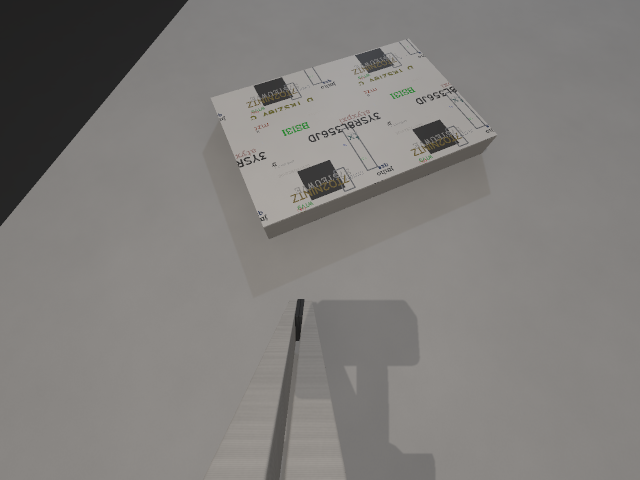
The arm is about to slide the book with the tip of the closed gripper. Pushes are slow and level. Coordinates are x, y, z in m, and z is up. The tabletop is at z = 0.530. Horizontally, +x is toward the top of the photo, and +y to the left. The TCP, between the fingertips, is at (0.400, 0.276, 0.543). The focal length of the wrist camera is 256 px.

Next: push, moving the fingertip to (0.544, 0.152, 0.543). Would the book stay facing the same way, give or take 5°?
No.
